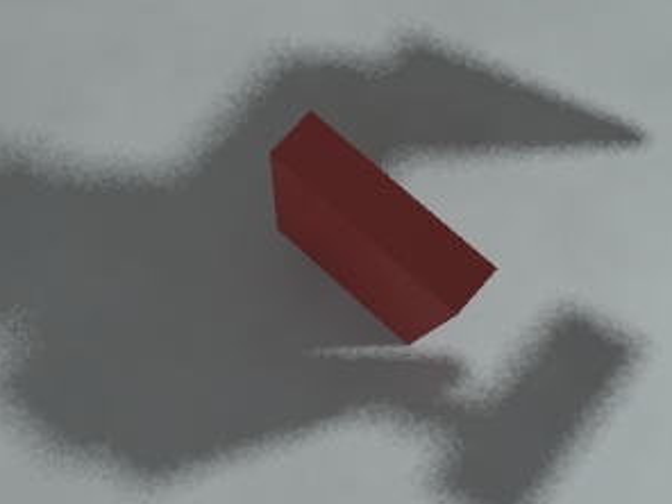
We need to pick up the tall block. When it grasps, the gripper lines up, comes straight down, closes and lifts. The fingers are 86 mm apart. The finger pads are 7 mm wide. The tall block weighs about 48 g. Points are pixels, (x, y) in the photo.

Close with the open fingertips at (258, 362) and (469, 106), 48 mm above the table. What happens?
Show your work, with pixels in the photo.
Way in: clear.
The fingers overlap it by 23 mm from their tips.
Width at the pads: 14 mm
Once gripped, the pads press on it head-on.
Weight: about 48 g
Center of mass: (366, 245), 1 mm horizontally from the middle of where it's gripped
The pads can hold that.
Answer: It's held firmly, and lifts cleanly.
